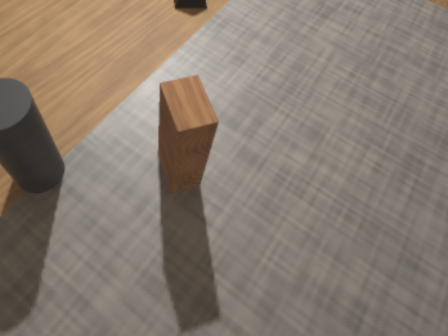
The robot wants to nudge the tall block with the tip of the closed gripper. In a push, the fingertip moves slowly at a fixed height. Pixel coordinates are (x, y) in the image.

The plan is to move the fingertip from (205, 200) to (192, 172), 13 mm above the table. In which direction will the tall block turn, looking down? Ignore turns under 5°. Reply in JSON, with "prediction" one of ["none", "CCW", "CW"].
{"prediction": "CCW"}
